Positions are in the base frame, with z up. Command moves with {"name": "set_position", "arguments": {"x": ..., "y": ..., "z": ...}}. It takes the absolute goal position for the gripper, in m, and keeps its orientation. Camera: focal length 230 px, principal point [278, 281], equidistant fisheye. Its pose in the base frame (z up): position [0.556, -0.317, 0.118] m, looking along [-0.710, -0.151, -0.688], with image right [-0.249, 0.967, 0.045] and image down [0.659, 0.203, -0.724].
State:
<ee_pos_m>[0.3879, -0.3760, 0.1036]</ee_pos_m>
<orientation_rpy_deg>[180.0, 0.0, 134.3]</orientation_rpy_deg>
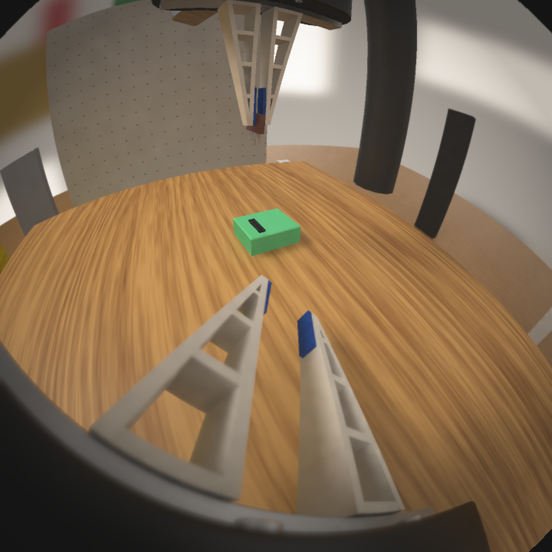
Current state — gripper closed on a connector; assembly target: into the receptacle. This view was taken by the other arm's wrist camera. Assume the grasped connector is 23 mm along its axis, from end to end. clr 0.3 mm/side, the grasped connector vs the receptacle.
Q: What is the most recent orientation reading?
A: [180.0, 0.0, 134.3]
